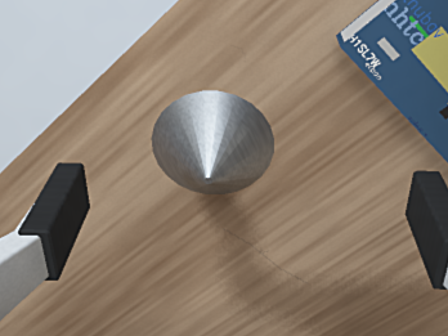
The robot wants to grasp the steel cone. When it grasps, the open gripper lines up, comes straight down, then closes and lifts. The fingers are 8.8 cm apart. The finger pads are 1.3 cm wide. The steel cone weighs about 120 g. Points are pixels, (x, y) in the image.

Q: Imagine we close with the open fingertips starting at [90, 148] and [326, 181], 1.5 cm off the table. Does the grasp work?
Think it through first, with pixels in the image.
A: Way in: clear.
The fingers overlap it by 0.8 cm from their tips.
They meet a corner or a slope.
That's too steep for friction to hold.
Answer: No.
